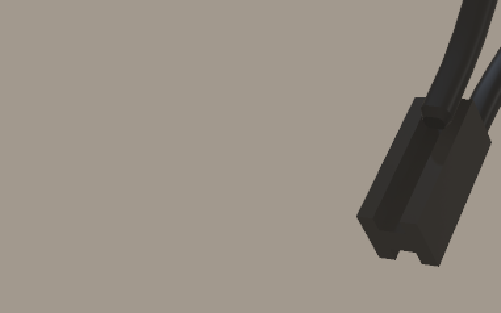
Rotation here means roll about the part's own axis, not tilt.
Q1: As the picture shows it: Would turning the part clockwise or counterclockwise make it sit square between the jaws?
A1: Clockwise
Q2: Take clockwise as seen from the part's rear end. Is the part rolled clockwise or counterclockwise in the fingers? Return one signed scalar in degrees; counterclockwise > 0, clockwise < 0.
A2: -7
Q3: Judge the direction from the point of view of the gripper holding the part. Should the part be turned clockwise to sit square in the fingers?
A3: No
